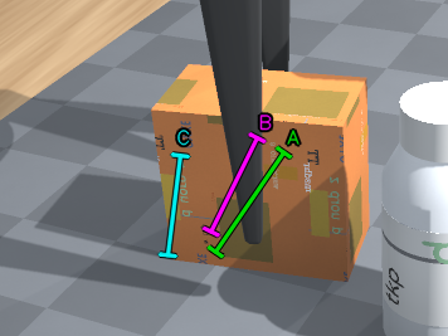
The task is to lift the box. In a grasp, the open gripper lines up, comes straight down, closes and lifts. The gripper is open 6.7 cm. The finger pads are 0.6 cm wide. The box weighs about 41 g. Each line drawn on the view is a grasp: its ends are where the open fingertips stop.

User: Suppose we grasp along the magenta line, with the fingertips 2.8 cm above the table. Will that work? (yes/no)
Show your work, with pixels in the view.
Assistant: Open fingertips: [211, 231] and [257, 137]
Way in: clear.
The fingers overlap it by 3.7 cm from their tips.
Width at the pads: 3.7 cm
Once gripped, the pads press on it head-on.
Weight: about 41 g
Center of mass: [266, 171], 1.2 cm horizontally from the middle of where it's gripped
The pads can hold that.
Answer: yes
